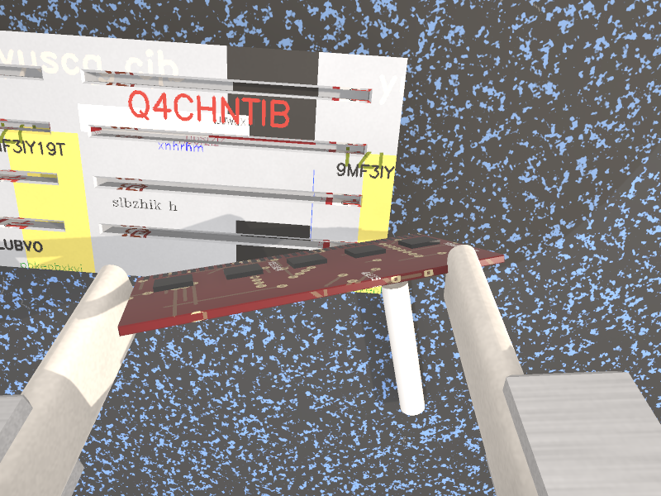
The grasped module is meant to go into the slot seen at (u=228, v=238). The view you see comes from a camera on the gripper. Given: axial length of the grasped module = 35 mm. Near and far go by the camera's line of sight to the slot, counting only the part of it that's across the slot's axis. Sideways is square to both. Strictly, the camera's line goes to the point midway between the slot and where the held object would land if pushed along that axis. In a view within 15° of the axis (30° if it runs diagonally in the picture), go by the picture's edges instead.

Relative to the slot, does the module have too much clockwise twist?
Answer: No.
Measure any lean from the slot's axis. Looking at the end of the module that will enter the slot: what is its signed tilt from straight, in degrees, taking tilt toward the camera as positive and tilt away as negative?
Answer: -19°
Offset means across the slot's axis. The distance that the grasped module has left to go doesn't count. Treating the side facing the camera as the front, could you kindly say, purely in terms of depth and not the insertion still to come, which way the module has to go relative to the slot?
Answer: Toward the back
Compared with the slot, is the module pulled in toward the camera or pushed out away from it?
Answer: Pulled in
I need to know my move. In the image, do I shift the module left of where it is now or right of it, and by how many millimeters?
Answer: Left of it, 16.7 mm
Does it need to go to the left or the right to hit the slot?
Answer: left
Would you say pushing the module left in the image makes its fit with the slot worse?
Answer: No
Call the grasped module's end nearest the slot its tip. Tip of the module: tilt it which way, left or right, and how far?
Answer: 12° to the right
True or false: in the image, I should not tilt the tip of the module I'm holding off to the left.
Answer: True
